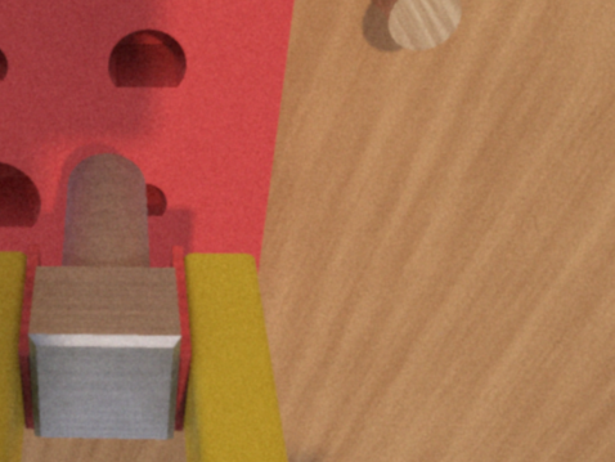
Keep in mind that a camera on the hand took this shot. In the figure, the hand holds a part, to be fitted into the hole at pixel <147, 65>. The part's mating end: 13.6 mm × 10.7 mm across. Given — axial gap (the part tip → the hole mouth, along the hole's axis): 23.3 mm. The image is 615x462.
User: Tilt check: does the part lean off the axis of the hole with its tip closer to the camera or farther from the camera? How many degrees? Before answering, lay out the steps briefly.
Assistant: If it were straight, the part would be seen about 33° from end-on
It's seen about 34° from end-on
Its back end leans 34 - 33 = 1° farther from the camera, so its tip points closer to the camera
Final answer: closer, 1°

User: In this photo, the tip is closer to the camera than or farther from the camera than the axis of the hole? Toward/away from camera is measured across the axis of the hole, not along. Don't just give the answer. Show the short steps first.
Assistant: Tip at (106, 183), hole at (147, 65)
Gap along the axis ≈ 23.3 mm
Pushed straight in, it lands at (107, 119)
Its miss has a component of 51.5 px farther from the camera
Scale that way ≈ 4.66 px/mm
Offset = 51.5 / 4.66 = 11.1 mm
Final answer: farther

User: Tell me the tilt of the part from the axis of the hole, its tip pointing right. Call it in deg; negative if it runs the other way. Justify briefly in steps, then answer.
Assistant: Tip at (106, 183)
30 mm back along its center line: (105, 296)
If it were straight, that would be at (105, 294)
The difference has a component of 0.7 px left
At about 6.78 px/mm, that's 0.7 / 6.78 = 0.1 mm
Its back end leans asin(0.1 / 30) = 0° that way
Final answer: 0

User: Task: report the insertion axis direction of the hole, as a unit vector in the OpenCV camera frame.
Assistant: [0.03, -0.57, 0.82]

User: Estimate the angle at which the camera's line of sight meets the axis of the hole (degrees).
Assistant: 26°

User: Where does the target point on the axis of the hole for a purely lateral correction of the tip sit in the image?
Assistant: (151, 126)
